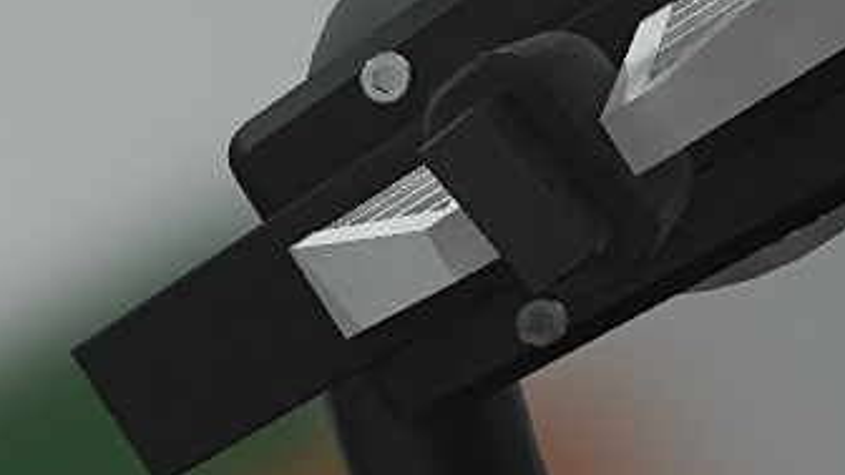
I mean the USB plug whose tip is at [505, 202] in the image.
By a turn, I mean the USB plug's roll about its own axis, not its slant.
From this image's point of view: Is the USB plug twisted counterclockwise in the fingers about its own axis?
yes

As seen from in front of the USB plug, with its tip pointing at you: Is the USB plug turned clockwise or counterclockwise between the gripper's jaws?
counterclockwise

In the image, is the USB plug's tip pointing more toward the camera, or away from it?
toward

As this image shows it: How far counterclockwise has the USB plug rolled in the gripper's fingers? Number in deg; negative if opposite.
+7

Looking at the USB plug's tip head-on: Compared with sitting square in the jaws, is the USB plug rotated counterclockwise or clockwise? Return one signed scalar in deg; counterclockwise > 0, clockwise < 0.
+7
